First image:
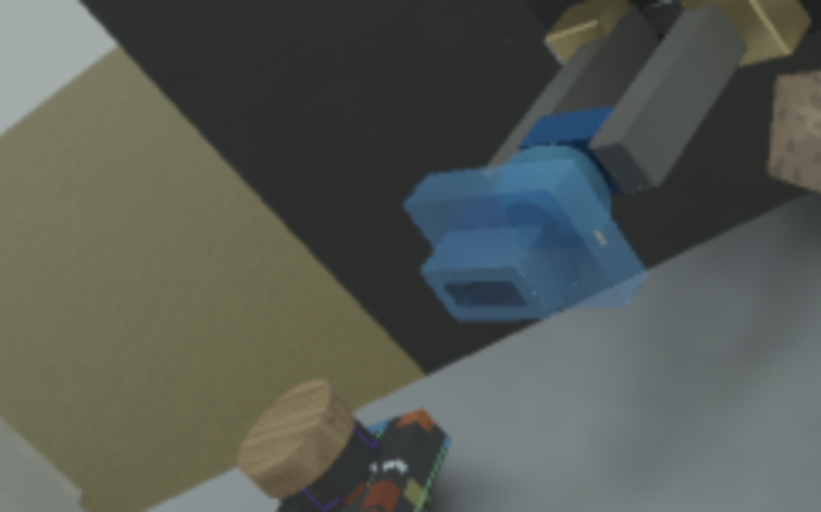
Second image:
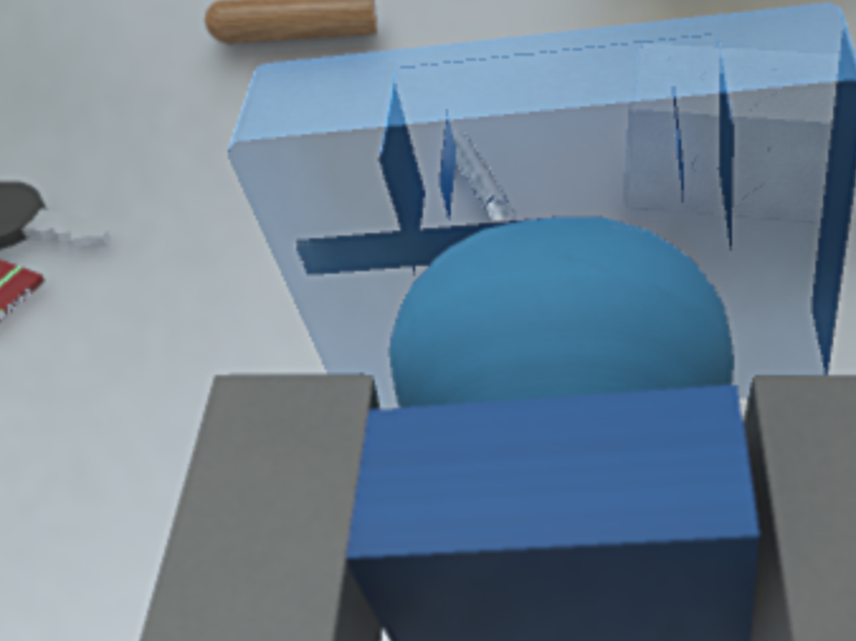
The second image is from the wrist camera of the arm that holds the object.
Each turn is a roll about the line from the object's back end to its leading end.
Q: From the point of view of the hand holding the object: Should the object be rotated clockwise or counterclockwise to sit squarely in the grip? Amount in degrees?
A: clockwise, 6°

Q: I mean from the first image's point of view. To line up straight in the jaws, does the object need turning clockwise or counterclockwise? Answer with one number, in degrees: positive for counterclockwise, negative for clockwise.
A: 6
